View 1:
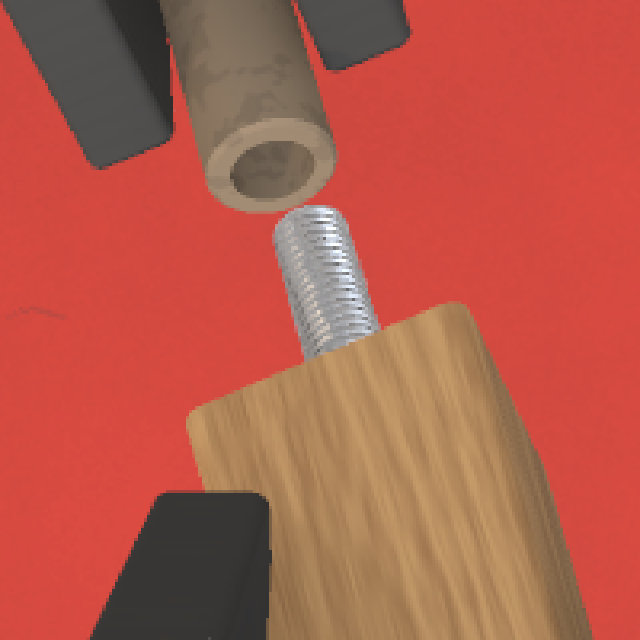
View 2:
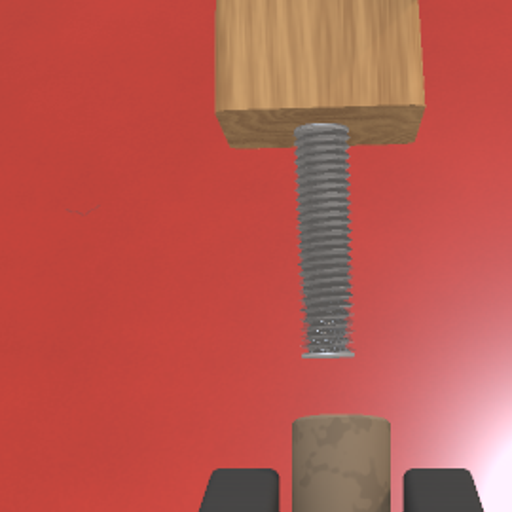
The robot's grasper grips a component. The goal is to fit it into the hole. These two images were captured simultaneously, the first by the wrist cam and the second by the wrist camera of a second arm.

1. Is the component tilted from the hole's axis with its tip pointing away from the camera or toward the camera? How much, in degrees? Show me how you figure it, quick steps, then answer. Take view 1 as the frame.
If it were straight, the component would be seen about 50° from end-on
It's seen about 41° from end-on
Its tail end leans 50 - 41 = 9° toward the camera, so its tip points away from the camera
So: Away, 9 degrees
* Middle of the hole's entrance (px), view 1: (272, 170)
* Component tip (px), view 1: (310, 232)
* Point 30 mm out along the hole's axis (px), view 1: (360, 481)
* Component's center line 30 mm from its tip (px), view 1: (391, 514)
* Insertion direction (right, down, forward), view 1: [-0.25, -0.84, 0.48]
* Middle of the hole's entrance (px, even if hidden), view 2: (341, 420)
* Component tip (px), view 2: (328, 357)
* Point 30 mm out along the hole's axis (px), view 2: (341, 142)
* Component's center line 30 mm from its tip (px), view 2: (319, 66)
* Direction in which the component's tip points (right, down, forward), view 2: [0.03, 0.99, 0.12]
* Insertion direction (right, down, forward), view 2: [0.00, 1.00, -0.04]
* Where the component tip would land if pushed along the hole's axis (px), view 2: (328, 421)
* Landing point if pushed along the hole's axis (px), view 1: (291, 167)

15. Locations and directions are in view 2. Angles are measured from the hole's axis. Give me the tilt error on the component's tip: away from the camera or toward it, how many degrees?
Away from the camera, 9°

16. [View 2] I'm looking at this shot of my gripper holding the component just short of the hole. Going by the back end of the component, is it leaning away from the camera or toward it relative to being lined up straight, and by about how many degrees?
Toward the camera, 9°
